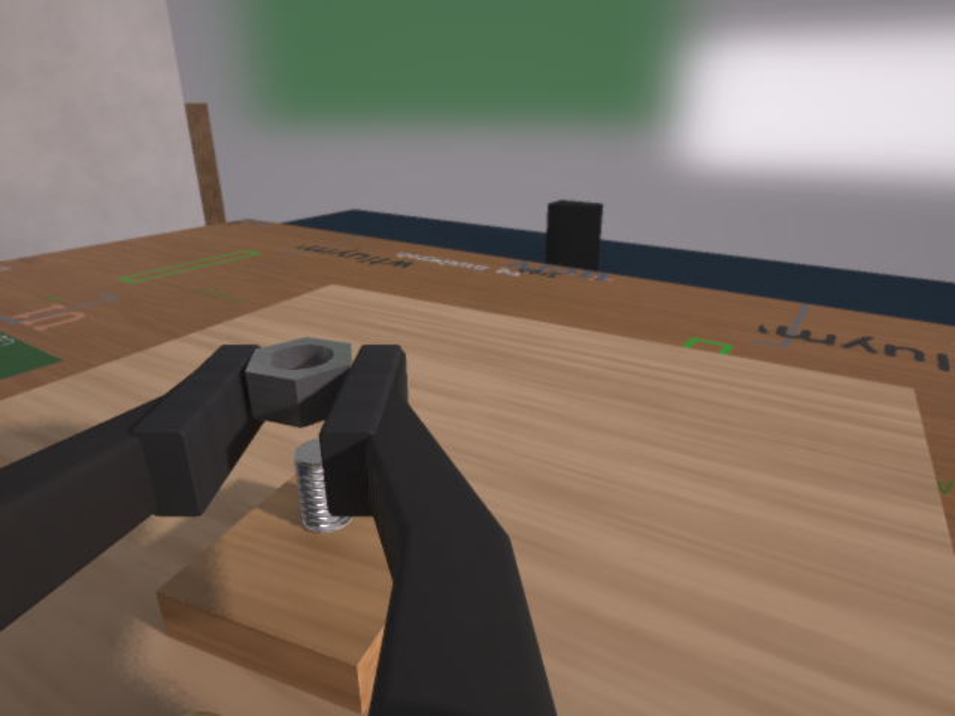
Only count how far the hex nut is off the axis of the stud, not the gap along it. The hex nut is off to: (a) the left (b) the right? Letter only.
a
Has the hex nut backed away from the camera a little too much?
No
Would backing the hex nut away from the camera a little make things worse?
No
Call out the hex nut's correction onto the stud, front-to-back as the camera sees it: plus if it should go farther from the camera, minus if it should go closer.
+4 mm
